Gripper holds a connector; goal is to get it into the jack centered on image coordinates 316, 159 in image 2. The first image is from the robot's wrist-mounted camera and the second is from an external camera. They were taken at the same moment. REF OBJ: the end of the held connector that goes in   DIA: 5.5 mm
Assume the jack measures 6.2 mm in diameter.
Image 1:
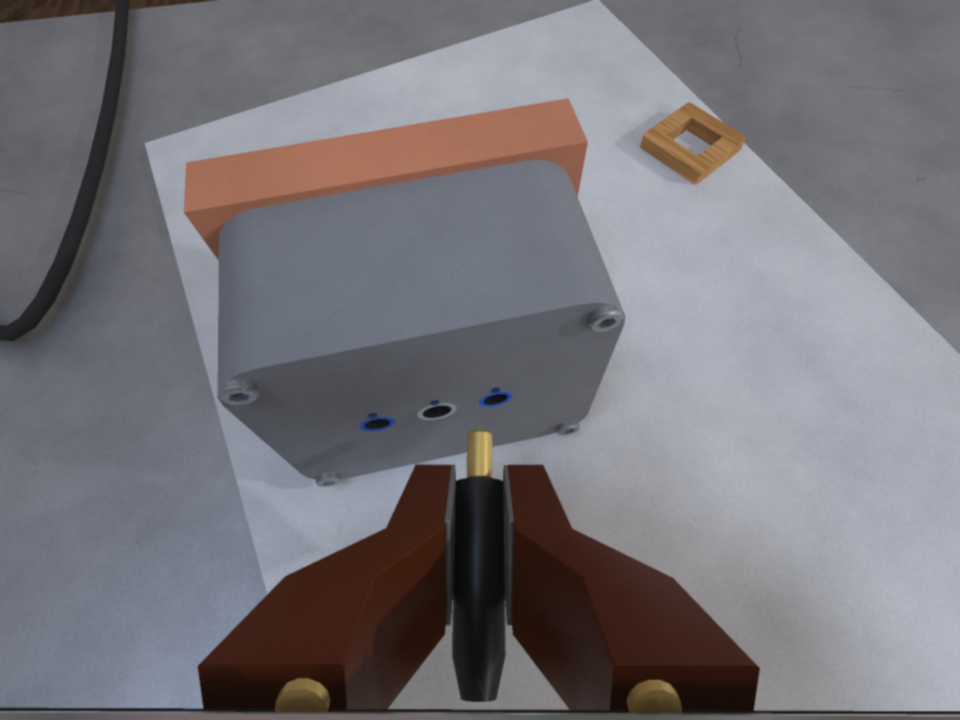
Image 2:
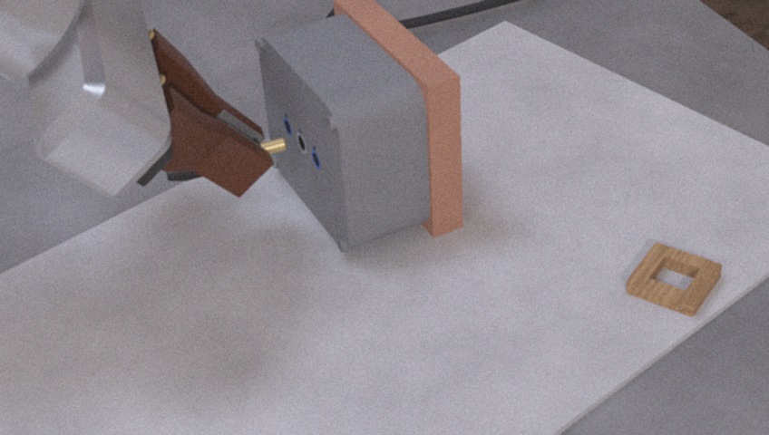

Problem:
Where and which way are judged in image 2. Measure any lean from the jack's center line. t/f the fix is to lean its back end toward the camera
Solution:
true
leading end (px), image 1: (479, 431)
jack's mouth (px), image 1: (495, 399)
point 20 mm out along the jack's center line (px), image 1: (515, 479)
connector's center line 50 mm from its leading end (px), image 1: (478, 697)
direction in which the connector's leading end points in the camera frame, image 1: [0.00, -0.92, 0.40]
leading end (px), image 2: (285, 143)
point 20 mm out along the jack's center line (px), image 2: (272, 174)
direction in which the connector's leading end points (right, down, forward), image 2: [0.96, -0.25, 0.13]
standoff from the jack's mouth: 1.0 cm
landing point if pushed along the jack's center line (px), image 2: (308, 136)
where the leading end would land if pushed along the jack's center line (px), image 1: (470, 389)

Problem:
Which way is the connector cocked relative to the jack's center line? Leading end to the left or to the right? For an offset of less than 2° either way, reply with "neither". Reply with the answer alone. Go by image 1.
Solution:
right

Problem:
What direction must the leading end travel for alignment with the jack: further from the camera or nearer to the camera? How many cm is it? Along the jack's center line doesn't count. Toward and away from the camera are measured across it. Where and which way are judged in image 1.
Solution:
further, 0.9 cm

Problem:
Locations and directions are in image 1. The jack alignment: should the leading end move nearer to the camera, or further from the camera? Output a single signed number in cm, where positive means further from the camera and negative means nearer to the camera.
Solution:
0.9
